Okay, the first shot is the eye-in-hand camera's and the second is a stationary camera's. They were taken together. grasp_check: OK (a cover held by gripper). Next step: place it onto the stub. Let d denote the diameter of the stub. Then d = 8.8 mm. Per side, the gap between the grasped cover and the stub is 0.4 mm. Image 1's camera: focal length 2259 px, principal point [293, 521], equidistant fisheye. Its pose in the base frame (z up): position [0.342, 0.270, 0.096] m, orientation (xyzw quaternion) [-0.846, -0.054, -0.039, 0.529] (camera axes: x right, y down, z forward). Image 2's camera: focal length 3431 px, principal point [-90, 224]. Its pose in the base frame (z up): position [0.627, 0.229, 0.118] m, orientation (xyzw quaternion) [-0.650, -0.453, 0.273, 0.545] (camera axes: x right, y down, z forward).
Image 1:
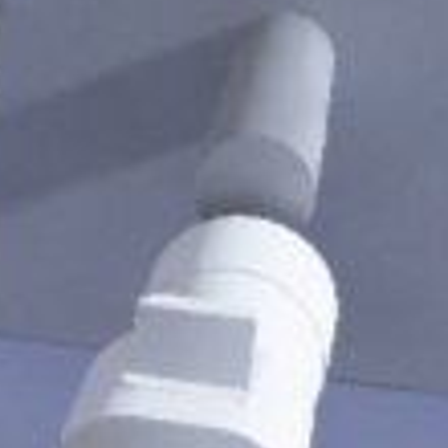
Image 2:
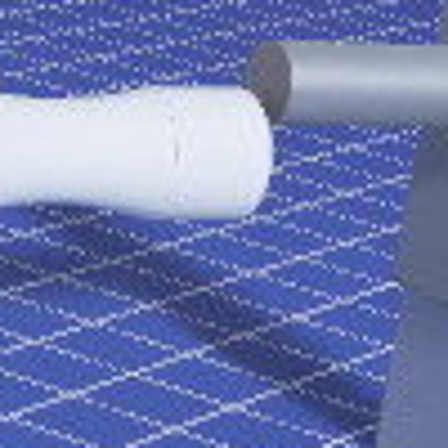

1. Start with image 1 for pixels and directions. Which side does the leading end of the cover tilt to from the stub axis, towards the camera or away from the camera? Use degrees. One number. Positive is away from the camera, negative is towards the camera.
-1
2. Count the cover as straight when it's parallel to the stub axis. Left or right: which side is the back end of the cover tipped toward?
Left
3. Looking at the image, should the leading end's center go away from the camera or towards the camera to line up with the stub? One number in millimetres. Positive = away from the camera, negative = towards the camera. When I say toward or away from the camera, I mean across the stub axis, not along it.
-7.7
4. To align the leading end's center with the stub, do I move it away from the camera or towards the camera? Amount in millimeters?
Towards, 7.7 mm
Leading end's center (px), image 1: [241, 304]
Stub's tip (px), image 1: [254, 194]
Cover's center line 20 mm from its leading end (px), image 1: [210, 413]
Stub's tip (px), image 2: [268, 81]
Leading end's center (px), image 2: [238, 154]
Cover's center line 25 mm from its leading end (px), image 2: [24, 150]
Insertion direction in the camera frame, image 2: [0.89, 0.01, 0.46]
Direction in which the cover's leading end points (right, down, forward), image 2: [0.90, 0.01, 0.44]
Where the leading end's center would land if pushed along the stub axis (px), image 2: [256, 154]
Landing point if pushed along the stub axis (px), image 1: [243, 294]
